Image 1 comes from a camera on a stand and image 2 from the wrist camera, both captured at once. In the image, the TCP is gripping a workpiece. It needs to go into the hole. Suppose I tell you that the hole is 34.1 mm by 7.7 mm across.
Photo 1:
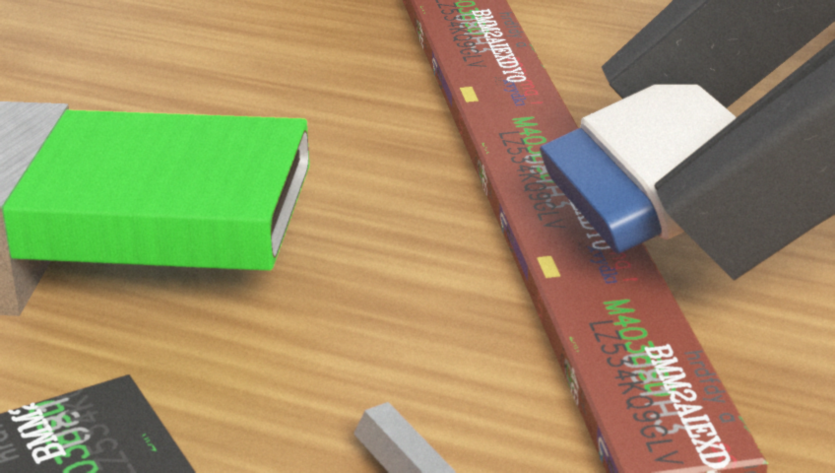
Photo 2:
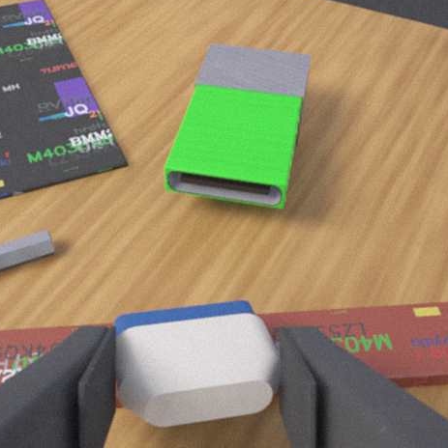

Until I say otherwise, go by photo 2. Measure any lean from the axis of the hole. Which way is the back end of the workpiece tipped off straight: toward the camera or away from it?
The back end is tipped toward the camera.
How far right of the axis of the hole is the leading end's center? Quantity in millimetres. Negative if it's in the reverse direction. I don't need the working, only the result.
-0.8
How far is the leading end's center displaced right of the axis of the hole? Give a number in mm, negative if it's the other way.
-0.8
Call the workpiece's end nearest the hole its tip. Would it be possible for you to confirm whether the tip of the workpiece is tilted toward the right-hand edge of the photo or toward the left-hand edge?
It is tilted toward the left-hand edge.
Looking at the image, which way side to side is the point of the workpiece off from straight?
Left
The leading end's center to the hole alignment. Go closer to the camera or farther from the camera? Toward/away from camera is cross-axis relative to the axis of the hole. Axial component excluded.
Farther
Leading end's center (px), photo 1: [576, 198]
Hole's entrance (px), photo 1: [290, 191]
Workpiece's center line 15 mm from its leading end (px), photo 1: [655, 161]
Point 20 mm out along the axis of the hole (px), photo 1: [404, 196]
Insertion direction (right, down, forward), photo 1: [-0.99, -0.04, 0.11]
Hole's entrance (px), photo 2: [223, 188]
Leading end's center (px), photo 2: [183, 318]
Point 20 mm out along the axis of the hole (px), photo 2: [210, 235]
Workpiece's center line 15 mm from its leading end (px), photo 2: [196, 358]
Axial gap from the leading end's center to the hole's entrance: 49.5 mm
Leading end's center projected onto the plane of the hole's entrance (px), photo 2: [222, 184]
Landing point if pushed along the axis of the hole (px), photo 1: [289, 186]
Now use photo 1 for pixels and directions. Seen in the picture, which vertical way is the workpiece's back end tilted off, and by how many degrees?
Up, 27°
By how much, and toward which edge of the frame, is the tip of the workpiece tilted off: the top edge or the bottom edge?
27° toward the bottom edge
